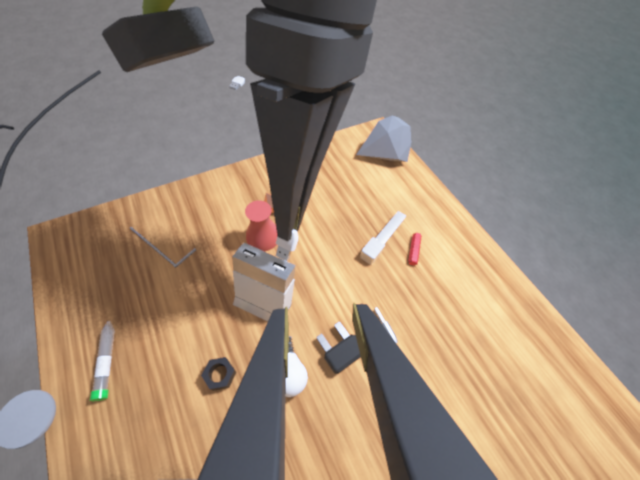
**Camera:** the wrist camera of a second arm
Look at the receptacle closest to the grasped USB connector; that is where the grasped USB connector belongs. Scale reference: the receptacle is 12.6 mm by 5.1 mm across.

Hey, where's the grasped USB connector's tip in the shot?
(282, 257)
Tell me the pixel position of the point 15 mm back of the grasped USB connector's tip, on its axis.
(286, 243)
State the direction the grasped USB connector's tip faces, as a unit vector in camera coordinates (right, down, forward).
[-0.28, 0.83, 0.49]
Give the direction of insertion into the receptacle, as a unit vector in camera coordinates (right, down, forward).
[-0.14, 0.66, 0.73]
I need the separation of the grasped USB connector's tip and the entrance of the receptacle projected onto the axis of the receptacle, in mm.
8 mm
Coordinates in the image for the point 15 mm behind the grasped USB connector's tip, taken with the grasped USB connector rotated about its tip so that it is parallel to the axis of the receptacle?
(283, 246)
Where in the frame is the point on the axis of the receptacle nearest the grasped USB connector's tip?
(279, 260)
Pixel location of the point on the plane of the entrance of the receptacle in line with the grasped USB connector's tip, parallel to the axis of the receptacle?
(281, 262)
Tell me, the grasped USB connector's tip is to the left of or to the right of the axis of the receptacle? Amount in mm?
Right, 2 mm
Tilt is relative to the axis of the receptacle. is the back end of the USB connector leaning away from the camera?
yes
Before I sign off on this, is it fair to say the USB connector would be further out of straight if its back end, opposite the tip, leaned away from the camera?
Yes
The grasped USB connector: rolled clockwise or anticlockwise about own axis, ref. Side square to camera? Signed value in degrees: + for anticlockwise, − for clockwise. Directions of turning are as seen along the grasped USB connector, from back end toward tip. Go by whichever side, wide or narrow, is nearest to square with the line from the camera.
-21
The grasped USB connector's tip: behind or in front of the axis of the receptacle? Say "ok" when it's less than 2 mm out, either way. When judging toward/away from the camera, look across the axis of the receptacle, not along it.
Behind
